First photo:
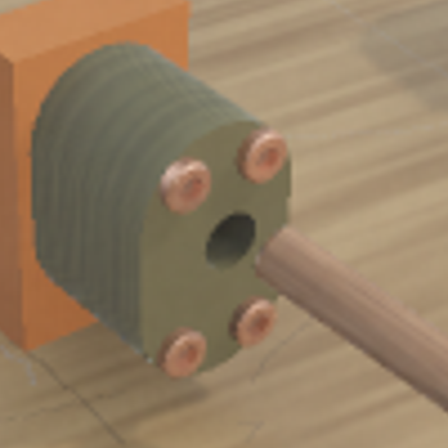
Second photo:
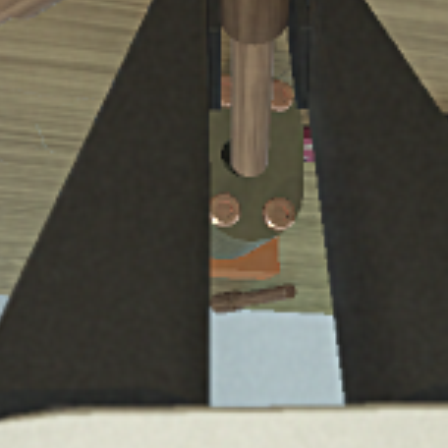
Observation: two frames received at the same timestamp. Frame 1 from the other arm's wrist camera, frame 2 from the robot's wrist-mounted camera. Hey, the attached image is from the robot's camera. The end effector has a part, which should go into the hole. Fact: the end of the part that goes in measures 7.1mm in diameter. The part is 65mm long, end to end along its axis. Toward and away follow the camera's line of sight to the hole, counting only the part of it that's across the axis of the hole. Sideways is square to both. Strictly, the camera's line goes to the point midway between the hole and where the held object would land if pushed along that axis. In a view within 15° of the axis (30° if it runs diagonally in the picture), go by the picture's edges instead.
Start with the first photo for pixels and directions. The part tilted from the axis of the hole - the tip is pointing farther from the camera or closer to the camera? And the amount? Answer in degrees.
20° closer

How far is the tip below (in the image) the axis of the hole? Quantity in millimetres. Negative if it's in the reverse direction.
-2.0

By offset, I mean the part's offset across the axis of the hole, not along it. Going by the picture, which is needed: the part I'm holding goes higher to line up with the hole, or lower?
lower

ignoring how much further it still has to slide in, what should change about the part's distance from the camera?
make it farther

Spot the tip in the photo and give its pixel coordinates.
(270, 248)

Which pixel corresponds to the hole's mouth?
(230, 241)

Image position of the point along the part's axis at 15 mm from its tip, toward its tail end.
(373, 321)

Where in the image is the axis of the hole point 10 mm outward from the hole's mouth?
(284, 281)

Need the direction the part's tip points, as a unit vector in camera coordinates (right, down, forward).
[-0.75, -0.58, 0.33]

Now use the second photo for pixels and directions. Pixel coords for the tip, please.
(249, 161)

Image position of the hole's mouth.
(240, 155)

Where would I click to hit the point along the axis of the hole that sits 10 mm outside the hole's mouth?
(254, 143)

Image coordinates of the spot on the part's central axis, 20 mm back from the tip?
(251, 106)

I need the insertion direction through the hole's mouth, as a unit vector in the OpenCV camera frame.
[-0.24, 0.38, 0.89]

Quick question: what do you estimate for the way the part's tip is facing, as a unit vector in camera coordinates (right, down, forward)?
[0.01, 0.60, 0.80]

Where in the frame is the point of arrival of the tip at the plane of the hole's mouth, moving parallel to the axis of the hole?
(239, 170)

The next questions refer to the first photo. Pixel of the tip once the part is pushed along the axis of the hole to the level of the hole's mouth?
(232, 221)

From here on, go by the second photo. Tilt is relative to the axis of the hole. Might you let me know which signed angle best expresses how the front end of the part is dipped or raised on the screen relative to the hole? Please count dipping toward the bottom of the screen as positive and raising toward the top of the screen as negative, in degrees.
+14°

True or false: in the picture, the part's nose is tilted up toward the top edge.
False

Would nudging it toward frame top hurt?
No

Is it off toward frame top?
No
